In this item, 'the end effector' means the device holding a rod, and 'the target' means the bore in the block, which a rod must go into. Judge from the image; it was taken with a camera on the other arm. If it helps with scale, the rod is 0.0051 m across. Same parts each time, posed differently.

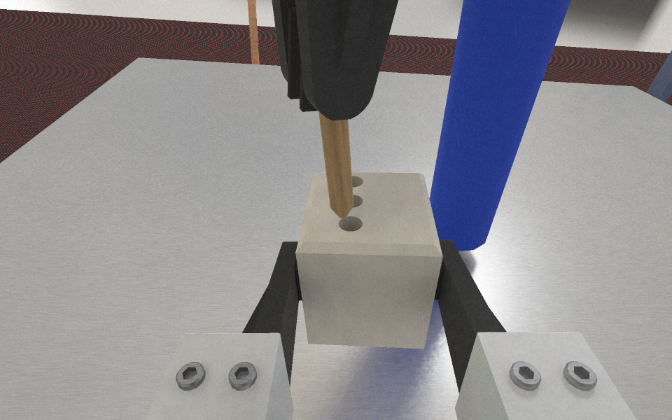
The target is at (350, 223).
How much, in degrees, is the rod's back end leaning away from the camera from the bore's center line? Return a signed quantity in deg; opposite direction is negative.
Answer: -2
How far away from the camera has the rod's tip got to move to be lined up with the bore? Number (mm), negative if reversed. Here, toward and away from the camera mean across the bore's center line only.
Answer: 1.5
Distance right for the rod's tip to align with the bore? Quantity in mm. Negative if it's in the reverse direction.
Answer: 1.7
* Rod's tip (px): (342, 215)
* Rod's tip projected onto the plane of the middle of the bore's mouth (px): (343, 227)
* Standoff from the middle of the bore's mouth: 3.5 mm

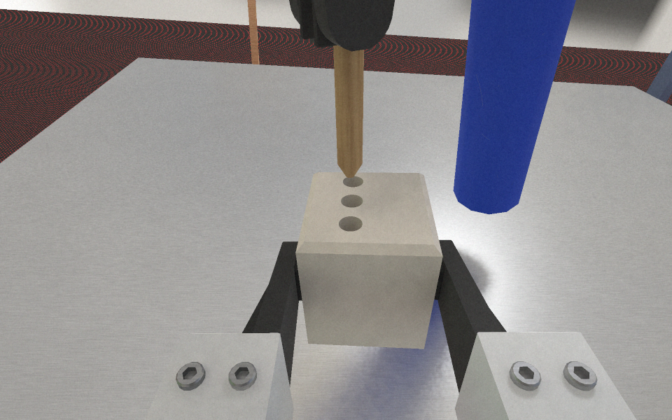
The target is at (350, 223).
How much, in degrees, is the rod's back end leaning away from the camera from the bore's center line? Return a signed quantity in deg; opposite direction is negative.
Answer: 0
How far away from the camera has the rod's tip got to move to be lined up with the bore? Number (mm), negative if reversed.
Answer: 0.0
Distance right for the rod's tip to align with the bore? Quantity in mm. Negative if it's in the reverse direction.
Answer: 0.0
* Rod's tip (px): (350, 175)
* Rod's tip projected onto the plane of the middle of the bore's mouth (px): (350, 223)
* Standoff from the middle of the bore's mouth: 13.1 mm

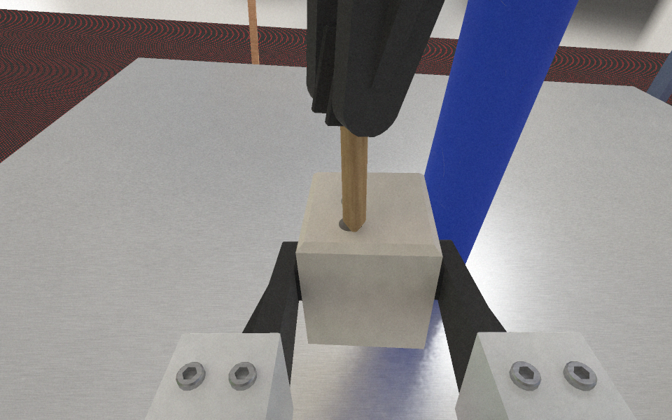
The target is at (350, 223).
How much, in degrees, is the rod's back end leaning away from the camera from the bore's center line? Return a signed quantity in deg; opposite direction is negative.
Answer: 0
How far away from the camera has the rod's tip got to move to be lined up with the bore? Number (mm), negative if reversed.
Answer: 2.2
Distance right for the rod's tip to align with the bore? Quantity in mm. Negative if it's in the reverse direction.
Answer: -0.9
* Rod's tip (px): (354, 229)
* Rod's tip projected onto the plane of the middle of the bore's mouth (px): (354, 229)
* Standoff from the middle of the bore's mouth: 0.2 mm

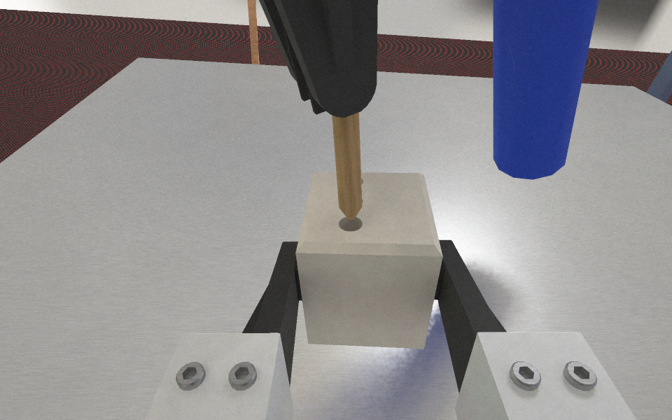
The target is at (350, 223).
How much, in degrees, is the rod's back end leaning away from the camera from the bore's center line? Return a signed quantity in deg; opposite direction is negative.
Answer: 5
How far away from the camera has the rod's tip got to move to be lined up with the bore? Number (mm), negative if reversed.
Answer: 1.2
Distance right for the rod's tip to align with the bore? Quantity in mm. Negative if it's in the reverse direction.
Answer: -0.2
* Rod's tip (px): (351, 217)
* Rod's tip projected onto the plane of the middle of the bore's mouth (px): (351, 227)
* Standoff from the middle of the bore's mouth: 2.8 mm

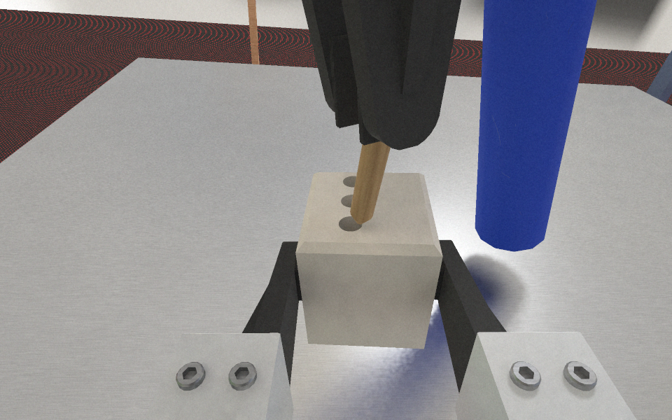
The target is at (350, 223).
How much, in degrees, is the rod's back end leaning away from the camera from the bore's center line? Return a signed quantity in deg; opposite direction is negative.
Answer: -12
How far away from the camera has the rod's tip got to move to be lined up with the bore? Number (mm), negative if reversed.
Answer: 0.8
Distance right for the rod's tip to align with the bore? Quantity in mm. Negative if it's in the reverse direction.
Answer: -2.1
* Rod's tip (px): (359, 221)
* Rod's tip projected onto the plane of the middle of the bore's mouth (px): (359, 225)
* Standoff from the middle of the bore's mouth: 1.4 mm

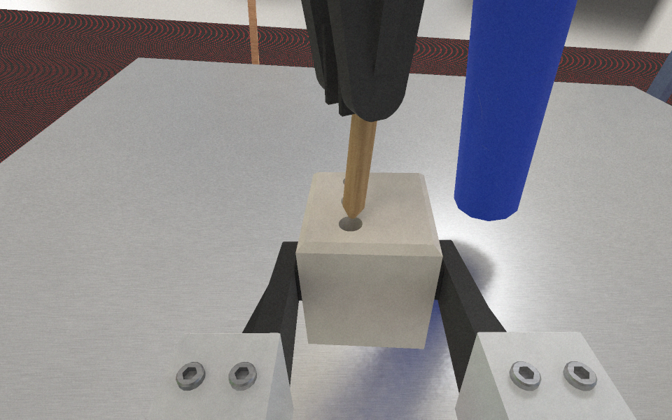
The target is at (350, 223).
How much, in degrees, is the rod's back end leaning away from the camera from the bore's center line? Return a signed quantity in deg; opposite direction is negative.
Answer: 3
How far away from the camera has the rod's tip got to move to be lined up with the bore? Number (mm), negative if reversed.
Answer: -2.1
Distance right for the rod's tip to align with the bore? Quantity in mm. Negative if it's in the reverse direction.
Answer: -0.4
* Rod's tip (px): (352, 216)
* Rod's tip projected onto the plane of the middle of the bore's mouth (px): (352, 218)
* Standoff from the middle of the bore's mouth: 0.5 mm

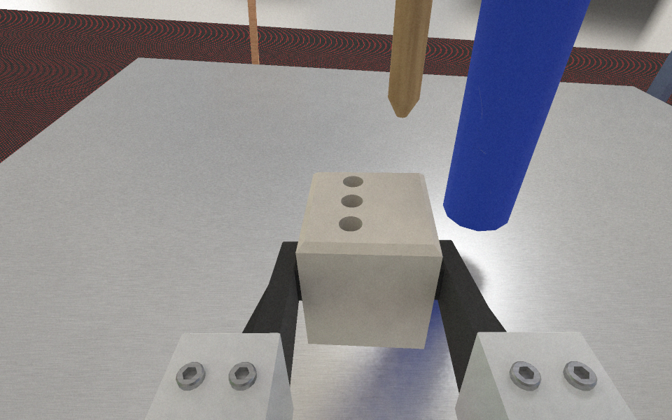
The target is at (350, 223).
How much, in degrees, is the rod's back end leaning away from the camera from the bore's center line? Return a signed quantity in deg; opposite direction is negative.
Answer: 2
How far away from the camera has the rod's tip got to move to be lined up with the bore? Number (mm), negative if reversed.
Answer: 5.7
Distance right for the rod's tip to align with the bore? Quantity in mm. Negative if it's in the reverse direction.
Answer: -9.2
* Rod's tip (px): (401, 115)
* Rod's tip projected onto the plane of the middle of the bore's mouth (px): (391, 241)
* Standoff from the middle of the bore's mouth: 28.7 mm

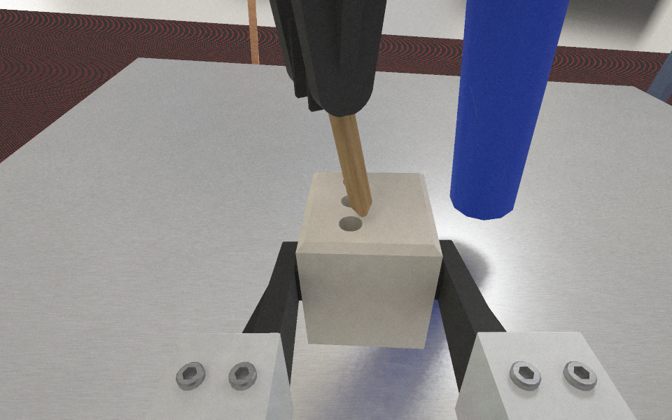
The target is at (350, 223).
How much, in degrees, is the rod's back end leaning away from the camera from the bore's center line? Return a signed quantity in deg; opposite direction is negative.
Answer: 7
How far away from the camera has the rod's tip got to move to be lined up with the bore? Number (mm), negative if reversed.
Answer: -0.6
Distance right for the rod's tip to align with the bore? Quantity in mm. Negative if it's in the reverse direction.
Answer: -3.0
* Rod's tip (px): (363, 214)
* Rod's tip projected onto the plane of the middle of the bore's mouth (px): (363, 222)
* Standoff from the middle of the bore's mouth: 2.2 mm
